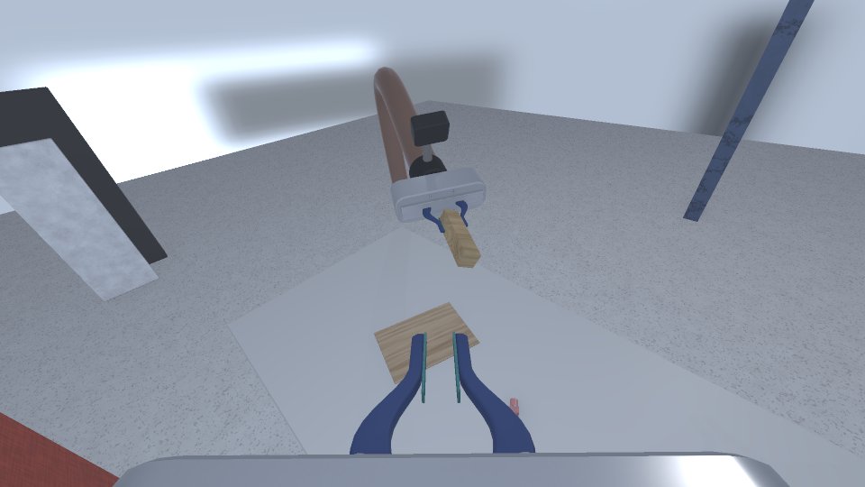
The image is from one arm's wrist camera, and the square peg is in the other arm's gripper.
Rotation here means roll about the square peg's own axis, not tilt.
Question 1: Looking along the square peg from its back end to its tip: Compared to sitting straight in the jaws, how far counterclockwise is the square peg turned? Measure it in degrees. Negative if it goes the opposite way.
+27
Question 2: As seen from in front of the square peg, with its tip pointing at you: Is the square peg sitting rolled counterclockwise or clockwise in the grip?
clockwise
